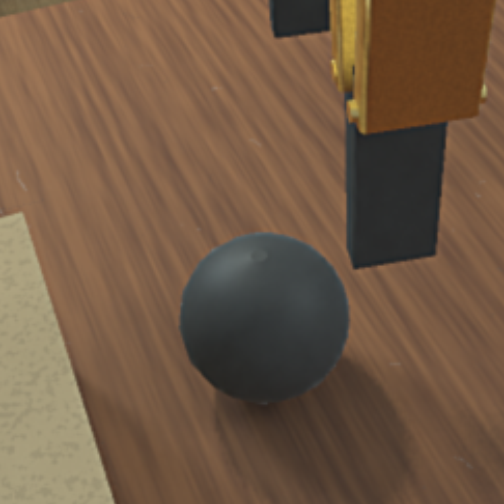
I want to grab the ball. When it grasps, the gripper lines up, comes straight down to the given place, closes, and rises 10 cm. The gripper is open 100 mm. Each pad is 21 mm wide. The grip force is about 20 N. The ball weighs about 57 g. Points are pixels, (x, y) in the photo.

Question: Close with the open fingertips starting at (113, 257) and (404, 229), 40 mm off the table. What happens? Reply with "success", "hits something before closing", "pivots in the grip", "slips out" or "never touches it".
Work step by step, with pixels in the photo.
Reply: Way in: clear.
The fingers overlap it by 13 mm from their tips.
They meet a corner or a slope.
That's too steep for friction to hold.
Answer: slips out
